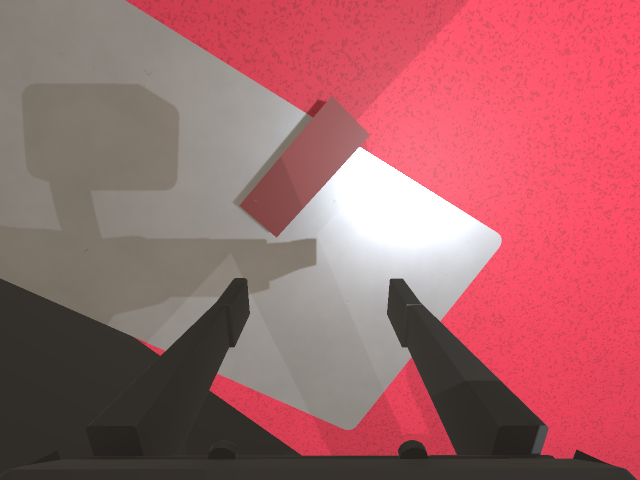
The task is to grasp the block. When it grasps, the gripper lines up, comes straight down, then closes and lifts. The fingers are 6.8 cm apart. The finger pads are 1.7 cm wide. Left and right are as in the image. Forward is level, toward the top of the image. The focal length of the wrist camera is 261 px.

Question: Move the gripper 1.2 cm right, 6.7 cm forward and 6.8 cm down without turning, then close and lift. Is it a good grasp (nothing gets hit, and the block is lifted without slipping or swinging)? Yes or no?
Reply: No

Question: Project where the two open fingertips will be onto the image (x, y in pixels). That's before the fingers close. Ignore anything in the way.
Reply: (285, 157) and (387, 157)

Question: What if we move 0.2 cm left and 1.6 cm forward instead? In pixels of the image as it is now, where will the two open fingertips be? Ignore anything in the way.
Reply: (241, 265) and (385, 265)

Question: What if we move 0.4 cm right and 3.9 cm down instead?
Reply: (271, 266) and (378, 266)

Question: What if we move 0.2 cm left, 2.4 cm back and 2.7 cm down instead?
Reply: (259, 311) and (370, 311)

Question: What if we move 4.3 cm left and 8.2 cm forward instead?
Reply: (125, 111) and (295, 112)

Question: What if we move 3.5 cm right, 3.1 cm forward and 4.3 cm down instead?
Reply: (319, 216) and (430, 217)

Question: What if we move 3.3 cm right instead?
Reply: (315, 296) and (454, 296)

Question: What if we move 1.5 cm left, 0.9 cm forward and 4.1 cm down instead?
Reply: (241, 252) and (349, 252)

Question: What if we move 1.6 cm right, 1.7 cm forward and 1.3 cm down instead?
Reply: (283, 255) and (414, 256)
